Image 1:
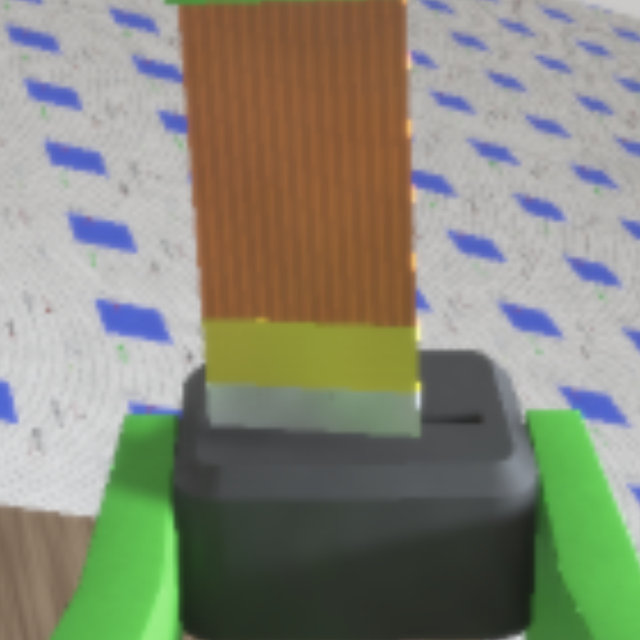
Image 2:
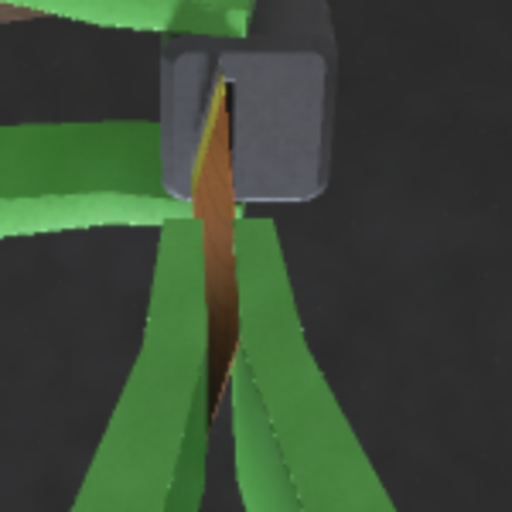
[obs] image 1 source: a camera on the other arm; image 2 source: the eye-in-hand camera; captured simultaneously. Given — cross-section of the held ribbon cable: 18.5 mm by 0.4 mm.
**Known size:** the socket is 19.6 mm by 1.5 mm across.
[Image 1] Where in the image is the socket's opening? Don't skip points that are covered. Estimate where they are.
(368, 418)
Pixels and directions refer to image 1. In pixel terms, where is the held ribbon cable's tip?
(314, 429)
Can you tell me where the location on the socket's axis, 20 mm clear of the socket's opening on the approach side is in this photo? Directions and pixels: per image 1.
(368, 203)
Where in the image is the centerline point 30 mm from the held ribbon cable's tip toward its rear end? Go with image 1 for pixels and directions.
(295, 91)
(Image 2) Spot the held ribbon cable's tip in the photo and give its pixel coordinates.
(205, 112)
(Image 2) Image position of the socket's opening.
(228, 136)
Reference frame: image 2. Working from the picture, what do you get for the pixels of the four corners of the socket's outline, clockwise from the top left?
(224, 82), (234, 82), (231, 186), (222, 187)
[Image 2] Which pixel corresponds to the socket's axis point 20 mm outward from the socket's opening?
(233, 219)
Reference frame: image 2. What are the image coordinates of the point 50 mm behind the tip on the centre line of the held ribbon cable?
(220, 340)
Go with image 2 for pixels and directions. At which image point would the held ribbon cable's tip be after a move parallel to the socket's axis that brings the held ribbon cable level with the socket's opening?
(205, 109)
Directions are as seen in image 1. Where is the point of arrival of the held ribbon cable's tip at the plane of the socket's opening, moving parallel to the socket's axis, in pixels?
(314, 438)
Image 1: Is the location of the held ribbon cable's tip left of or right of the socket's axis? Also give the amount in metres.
Left, 0.0048 m
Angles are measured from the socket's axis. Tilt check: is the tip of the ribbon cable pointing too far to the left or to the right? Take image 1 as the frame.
right
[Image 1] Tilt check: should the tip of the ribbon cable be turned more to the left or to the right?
left
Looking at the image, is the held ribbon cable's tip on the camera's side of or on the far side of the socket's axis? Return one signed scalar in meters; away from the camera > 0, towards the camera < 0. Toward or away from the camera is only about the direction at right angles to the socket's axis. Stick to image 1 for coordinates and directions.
-0.0037
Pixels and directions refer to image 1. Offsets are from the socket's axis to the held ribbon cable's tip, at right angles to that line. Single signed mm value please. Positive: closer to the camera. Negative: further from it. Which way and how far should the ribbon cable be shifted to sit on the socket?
-3.7
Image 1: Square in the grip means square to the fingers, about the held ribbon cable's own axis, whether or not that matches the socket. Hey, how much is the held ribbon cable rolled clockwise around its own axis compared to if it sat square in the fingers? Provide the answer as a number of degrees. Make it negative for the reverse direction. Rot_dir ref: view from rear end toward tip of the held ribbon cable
13
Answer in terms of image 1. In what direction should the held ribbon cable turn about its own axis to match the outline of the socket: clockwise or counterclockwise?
Counterclockwise
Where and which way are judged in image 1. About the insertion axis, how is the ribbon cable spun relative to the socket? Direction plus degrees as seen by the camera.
CW 13°
